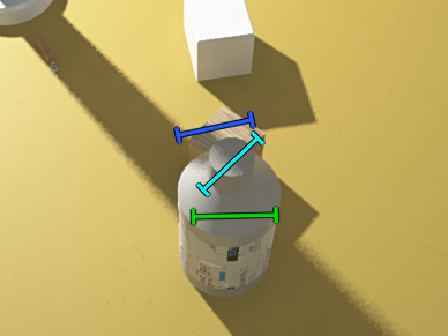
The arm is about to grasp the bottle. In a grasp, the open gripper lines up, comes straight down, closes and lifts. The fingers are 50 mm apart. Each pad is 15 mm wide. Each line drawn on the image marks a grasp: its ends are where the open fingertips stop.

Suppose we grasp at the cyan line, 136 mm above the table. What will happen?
It's held firmly, and lifts cleanly.
